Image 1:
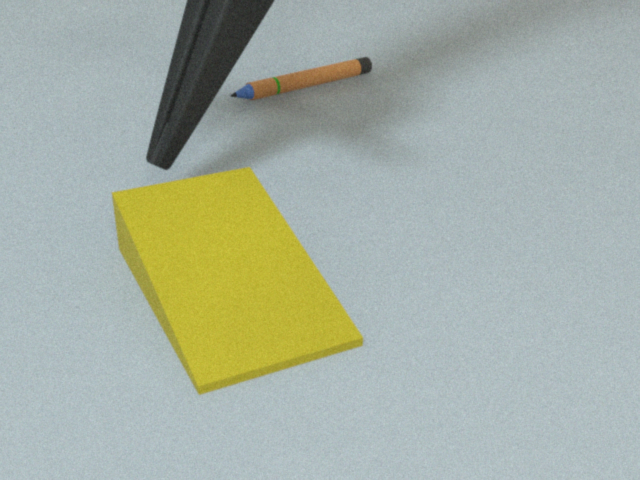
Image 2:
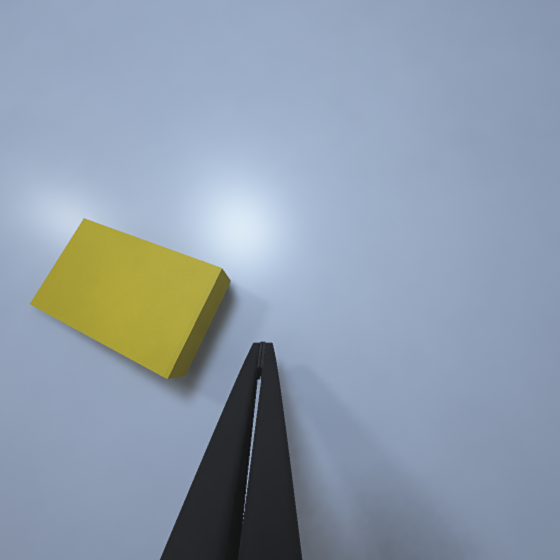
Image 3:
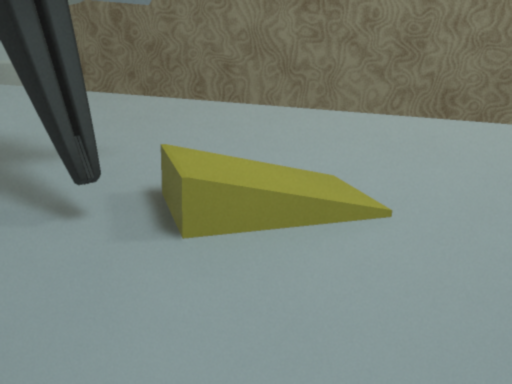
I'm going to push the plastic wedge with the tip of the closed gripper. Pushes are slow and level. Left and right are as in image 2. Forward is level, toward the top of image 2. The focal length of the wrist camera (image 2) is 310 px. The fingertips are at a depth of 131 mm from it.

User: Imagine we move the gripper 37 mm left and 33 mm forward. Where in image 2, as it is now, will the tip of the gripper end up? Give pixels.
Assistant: (183, 272)

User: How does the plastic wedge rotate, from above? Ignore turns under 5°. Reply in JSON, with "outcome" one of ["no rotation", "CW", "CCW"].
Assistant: {"outcome": "CCW"}
